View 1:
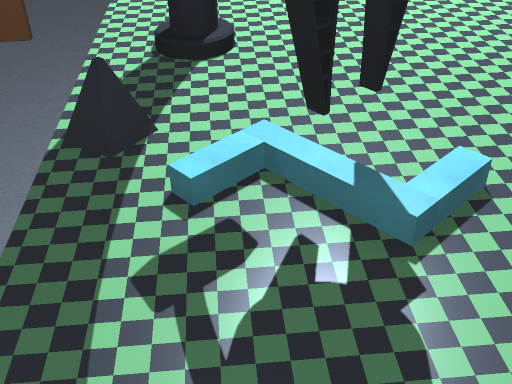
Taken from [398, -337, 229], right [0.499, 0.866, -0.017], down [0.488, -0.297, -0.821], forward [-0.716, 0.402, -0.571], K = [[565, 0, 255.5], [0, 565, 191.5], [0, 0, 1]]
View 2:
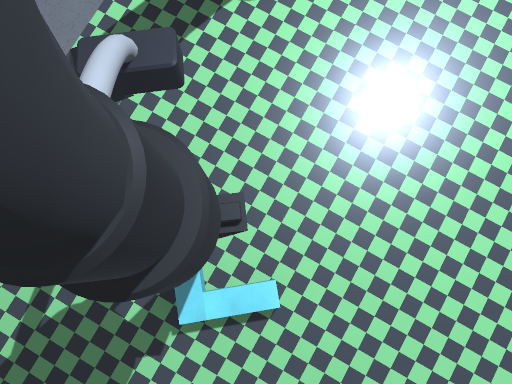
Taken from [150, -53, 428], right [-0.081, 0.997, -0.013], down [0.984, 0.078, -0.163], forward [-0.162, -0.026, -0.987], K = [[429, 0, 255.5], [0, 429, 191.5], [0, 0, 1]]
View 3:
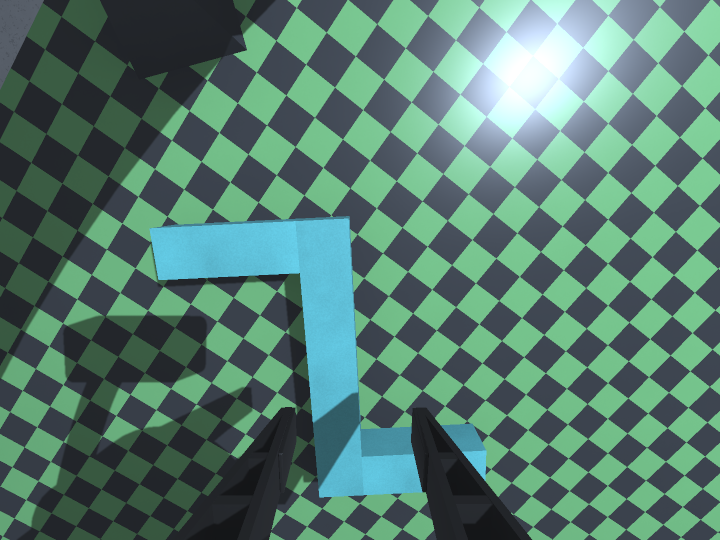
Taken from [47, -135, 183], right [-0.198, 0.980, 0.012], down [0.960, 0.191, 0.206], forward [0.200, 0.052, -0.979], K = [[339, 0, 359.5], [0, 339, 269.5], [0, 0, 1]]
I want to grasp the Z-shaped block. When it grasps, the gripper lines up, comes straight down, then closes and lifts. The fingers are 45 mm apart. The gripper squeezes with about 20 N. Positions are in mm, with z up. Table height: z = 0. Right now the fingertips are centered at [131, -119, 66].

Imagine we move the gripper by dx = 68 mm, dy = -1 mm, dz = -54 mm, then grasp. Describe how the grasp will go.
A finger hits the Z-shaped block on the way in.

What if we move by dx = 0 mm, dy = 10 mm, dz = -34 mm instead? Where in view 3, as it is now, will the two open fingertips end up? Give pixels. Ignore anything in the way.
[328, 382] and [420, 383]

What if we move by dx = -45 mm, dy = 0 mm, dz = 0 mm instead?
[315, 317] and [439, 318]

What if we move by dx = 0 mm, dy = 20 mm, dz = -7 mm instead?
[347, 421] and [456, 421]

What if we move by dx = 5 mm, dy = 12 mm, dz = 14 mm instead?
[320, 469] and [447, 469]
